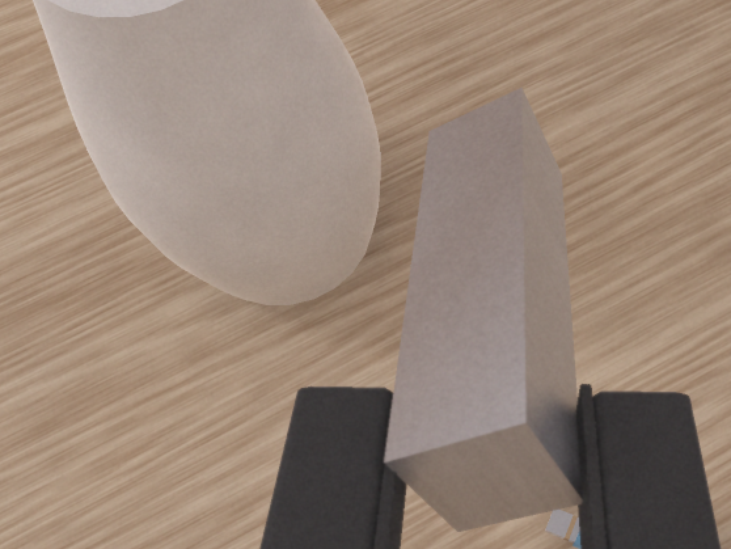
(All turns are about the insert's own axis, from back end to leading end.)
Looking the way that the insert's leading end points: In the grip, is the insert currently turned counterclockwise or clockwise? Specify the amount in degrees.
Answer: counterclockwise, 27 degrees
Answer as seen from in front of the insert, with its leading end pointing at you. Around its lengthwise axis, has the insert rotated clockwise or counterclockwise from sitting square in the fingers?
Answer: clockwise
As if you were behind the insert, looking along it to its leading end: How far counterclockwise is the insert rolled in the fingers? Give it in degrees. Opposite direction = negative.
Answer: 27
